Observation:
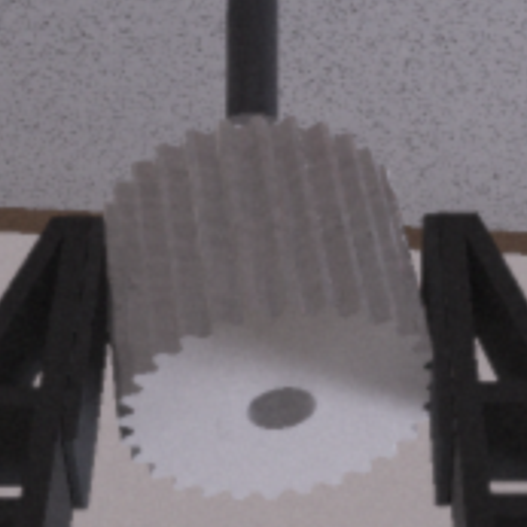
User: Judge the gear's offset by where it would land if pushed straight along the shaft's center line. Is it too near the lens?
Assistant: Yes
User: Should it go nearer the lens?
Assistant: No
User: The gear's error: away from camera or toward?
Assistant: Toward the camera.
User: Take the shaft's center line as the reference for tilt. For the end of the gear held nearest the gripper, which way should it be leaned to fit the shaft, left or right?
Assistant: left
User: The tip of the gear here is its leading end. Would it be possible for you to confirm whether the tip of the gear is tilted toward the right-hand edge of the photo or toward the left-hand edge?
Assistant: It is tilted toward the left-hand edge.
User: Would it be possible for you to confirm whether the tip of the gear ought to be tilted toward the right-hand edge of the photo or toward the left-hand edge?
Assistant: It ought to be tilted toward the right-hand edge.
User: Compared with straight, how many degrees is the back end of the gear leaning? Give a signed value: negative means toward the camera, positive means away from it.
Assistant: -32°
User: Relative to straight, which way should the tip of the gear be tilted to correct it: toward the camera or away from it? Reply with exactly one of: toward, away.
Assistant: toward
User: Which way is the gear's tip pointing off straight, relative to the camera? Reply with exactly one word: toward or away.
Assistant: away
